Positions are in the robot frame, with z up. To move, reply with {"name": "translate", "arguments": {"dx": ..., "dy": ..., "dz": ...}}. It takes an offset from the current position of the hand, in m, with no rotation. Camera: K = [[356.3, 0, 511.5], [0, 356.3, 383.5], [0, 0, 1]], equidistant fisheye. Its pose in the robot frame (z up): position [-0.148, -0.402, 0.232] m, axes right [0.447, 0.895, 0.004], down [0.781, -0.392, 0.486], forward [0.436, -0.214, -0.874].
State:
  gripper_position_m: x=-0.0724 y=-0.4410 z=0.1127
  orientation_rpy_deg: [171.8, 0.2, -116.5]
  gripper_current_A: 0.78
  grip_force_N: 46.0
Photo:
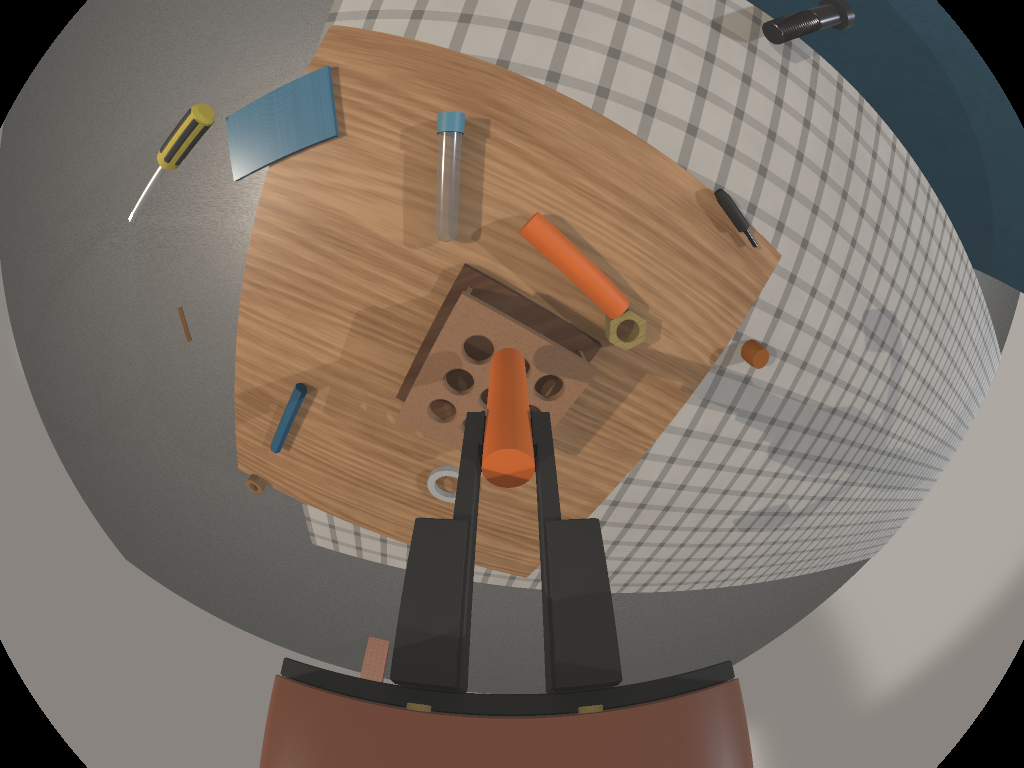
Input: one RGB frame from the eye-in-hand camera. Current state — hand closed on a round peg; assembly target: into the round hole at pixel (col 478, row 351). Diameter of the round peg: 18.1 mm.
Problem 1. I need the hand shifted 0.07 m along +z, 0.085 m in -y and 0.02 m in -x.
{"name": "translate", "arguments": {"dx": -0.0200, "dy": -0.0850, "dz": 0.0700}}

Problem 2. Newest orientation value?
[171.8, 0.2, -116.5]
